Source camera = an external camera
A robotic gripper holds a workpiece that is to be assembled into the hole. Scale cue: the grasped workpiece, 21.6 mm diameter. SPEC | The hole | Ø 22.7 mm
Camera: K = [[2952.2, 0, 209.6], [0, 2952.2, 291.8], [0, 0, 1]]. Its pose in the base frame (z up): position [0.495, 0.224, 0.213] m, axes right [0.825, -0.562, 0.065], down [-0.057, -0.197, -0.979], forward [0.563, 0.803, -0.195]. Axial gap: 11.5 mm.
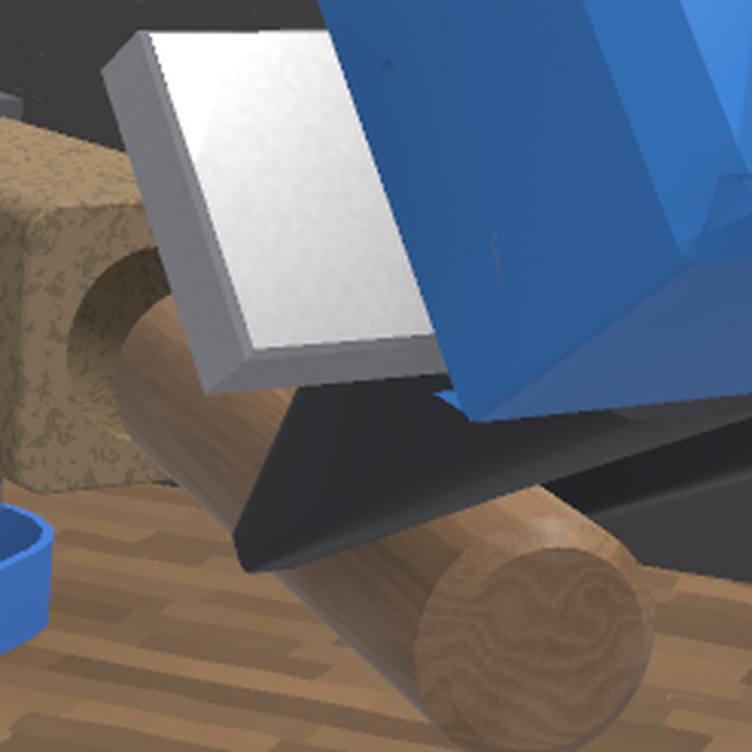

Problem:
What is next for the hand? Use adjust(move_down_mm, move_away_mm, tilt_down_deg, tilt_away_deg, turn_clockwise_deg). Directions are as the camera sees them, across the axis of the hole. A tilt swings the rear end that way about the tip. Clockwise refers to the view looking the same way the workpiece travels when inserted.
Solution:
adjust(-1.0, 0.3, -7, 15, 0)
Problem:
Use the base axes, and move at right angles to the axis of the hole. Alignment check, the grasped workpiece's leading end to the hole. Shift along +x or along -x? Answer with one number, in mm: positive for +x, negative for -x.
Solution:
0.7
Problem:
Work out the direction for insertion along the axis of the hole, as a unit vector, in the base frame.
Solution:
[0.00, 1.00, 0.00]
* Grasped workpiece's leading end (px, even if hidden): [202, 374]
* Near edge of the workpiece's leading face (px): [134, 345]
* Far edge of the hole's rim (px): [225, 372]
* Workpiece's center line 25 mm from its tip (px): [277, 434]
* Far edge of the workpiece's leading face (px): [269, 402]
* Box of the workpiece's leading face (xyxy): [126, 297, 277, 450]
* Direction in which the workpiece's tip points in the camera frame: [-0.31, -0.22, 0.92]
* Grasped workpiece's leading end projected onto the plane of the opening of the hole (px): [146, 351]
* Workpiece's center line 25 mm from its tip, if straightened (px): [337, 427]
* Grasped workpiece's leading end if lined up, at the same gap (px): [208, 366]
